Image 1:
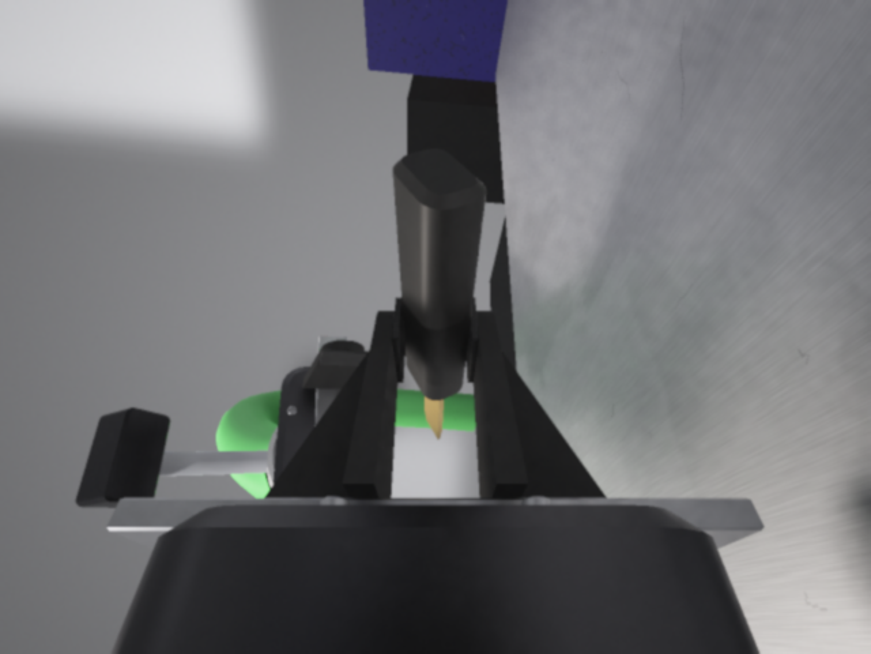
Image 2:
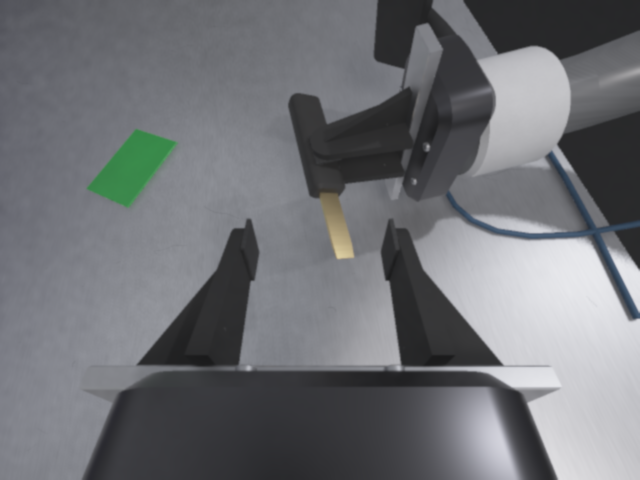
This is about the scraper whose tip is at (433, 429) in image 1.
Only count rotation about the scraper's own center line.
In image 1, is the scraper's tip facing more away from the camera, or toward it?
Away

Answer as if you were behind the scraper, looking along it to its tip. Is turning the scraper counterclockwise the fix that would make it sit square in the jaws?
No

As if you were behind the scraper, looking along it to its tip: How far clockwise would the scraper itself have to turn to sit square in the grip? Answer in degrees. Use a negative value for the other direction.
28

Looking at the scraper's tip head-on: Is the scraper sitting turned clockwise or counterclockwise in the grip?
Clockwise

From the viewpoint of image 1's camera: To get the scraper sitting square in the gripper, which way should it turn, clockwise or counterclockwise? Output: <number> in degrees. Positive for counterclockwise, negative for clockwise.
-28
